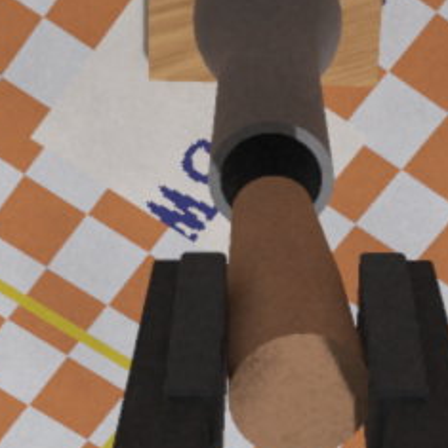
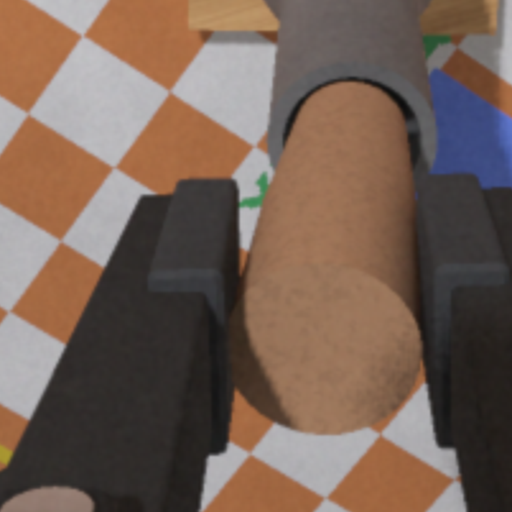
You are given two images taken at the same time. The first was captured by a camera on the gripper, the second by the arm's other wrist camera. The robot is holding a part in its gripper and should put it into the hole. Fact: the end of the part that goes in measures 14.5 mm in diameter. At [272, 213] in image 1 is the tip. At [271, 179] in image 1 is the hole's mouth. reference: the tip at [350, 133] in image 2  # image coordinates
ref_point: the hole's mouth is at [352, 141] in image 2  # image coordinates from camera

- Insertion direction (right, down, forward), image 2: [-0.02, -0.34, 0.94]
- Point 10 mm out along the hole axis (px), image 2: [353, 183]
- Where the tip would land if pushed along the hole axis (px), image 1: [272, 198]
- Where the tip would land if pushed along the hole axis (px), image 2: [350, 116]

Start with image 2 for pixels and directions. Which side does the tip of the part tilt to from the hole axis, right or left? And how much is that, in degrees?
Right, 4 degrees
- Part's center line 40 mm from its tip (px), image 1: [300, 395]
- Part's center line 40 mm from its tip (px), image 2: [322, 349]
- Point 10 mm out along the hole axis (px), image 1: [271, 213]

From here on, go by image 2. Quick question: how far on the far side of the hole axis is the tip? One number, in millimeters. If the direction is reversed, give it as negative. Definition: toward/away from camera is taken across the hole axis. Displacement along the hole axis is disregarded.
-3.0

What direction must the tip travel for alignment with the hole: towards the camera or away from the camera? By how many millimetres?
Away, 3.0 mm

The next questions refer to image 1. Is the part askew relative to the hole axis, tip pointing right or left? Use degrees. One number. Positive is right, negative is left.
-4
